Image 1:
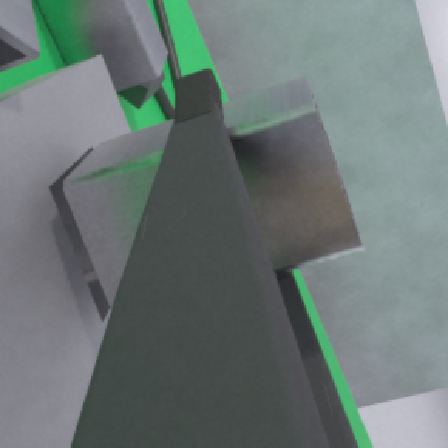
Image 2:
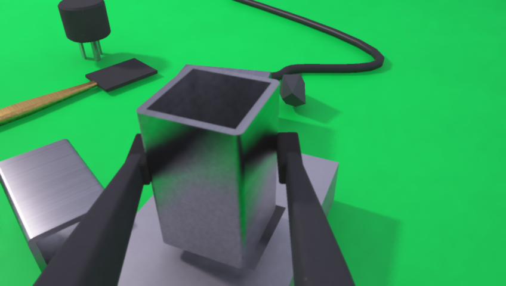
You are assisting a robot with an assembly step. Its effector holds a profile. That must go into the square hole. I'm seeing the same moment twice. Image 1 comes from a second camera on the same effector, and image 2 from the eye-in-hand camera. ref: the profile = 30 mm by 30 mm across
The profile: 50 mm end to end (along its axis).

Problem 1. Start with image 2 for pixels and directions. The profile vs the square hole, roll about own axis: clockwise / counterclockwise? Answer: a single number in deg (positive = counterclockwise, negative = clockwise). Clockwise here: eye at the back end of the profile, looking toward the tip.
1
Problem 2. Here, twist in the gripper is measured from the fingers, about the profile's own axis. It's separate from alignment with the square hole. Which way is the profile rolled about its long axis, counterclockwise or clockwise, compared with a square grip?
clockwise
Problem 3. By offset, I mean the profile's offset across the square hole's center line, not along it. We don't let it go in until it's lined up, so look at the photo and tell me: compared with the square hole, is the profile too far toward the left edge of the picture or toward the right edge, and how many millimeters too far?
Toward the left edge, 4 mm
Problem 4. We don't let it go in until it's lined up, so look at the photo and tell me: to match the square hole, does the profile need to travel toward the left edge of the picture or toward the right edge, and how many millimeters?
Toward the right edge, 4 mm
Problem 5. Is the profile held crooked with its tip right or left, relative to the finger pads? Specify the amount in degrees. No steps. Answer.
0 degrees
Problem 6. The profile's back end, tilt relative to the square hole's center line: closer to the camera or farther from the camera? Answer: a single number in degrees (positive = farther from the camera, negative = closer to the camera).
0
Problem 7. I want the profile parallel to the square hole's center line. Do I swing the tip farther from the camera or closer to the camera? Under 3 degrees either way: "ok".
ok
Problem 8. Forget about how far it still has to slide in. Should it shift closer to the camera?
No
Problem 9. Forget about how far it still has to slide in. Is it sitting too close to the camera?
Yes
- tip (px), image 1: (108, 222)
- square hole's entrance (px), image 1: (96, 226)
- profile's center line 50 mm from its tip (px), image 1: (332, 155)
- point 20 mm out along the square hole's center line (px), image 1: (178, 200)
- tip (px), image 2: (221, 222)
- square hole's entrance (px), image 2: (231, 224)
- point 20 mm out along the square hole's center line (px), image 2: (229, 181)
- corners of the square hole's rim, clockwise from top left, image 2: (213, 186), (286, 207), (254, 270), (172, 241)
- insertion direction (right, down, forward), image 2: [0.01, 0.81, 0.59]
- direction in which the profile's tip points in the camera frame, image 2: [0.01, 0.81, 0.59]
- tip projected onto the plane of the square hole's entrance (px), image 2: (222, 232)
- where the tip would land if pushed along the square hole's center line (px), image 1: (88, 228)
